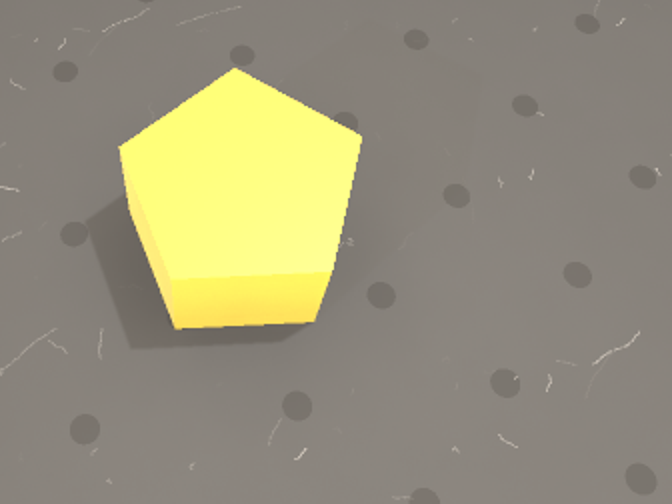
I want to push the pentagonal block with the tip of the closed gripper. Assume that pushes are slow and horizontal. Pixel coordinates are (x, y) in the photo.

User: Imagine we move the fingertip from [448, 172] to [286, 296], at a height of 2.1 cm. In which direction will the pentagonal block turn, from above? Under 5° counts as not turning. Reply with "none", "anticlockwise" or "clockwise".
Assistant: clockwise

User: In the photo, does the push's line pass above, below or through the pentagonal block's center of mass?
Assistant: Below it

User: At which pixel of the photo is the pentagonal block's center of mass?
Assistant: [240, 209]

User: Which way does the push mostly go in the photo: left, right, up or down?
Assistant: left
